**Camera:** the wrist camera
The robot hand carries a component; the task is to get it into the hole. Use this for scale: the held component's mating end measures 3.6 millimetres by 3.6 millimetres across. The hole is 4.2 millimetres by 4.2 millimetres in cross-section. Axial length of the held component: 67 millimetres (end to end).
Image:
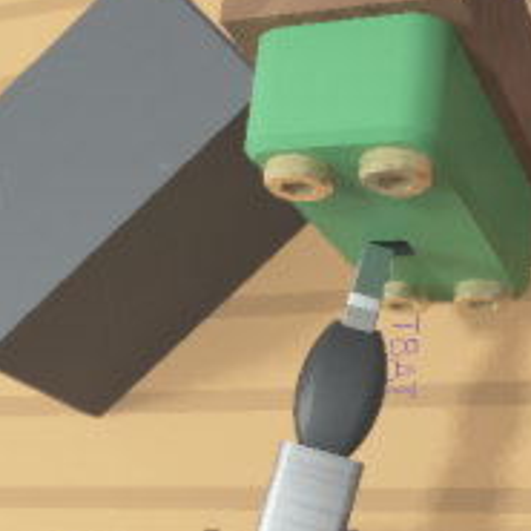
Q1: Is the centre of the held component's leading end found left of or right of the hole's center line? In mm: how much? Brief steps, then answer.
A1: Tip at x=379, y=250, hole at x=393, y=248
Gap along the axis ≈ 0.6 mm
Pushed straight in, it lands at x=380, y=245
Its miss has a component of 13.4 px left
Scale that way ≈ 9.1 px/mm
Offset = 13.4 / 9.1 = 1.5 mm
Answer: 1.5 mm left

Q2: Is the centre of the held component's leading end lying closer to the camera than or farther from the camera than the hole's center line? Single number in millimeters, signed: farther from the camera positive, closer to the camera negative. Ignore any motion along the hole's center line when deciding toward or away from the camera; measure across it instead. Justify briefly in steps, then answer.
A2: Tip at x=379, y=250, hole at x=393, y=248
Gap along the axis ≈ 0.6 mm
Pushed straight in, it lands at x=380, y=245
Its miss has a component of 1.3 px closer to the camera
Scale that way ≈ 3.29 px/mm
Offset = 1.3 / 3.29 = 0.4 mm
Answer: -0.4

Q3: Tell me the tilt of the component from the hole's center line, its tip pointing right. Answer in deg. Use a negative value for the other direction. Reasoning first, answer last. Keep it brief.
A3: Tip at x=379, y=250
30 mm back along its center line: x=305, y=513
If it were straight, that would be at x=351, y=519
The difference has a component of 46.3 px left
At about 9.51 px/mm, that's 46.3 / 9.51 = 4.9 mm
Its rear end leans asin(4.9 / 30) = 9° that way, so its tip points right
Answer: 9

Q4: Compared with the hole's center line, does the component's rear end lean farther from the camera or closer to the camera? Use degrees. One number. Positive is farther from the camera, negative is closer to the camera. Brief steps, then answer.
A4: If it were straight, the component would be seen about 69° from end-on
It's seen about 74° from end-on
Its rear end leans 74 - 69 = 5° farther from the camera, so its tip points closer to the camera
Answer: 5

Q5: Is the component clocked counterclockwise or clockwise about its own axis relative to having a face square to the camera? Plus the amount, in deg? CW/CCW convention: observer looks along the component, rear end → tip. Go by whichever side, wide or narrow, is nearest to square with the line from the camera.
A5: Can't tell exactly from this view: somewhere between 5 deg clockwise and 36 deg counterclockwise. A closer look or another angle would help.

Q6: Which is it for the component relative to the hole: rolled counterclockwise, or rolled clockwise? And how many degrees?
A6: Hard to tell from this view: probably between 33 deg clockwise and 8 deg counterclockwise. A closer look or another angle would help.
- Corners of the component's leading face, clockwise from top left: x=364, y=241, x=396, y=250, x=394, y=258, x=362, y=250
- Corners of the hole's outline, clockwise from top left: x=369, y=241, x=405, y=240, x=416, y=254, x=381, y=255
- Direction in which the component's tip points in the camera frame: [0.27, -0.95, 0.15]
